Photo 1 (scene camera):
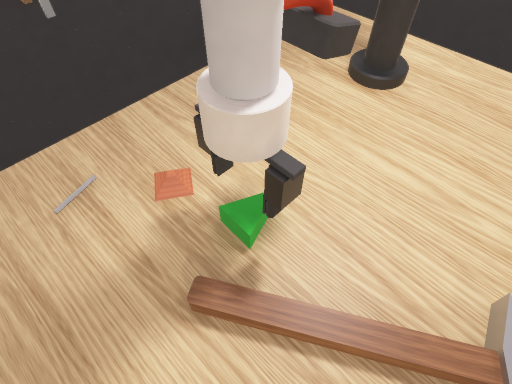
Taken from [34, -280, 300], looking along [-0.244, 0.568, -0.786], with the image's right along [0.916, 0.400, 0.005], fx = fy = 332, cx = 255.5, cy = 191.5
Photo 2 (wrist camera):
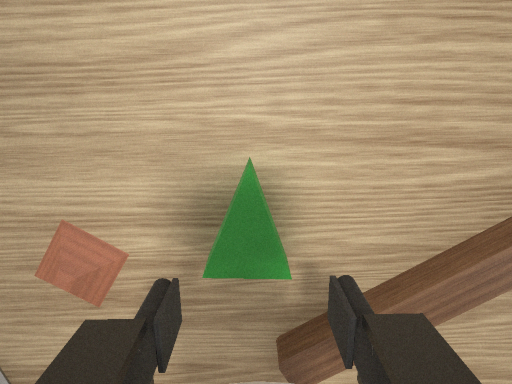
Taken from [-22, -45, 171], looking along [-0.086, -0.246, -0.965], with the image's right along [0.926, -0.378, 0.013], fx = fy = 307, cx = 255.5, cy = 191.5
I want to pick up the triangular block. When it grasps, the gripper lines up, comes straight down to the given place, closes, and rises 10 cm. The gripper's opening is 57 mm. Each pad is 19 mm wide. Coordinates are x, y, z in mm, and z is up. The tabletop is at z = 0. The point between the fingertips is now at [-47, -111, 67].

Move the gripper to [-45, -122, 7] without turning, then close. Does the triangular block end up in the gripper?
No

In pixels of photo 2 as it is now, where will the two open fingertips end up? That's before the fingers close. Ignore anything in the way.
[215, 251] and [312, 250]
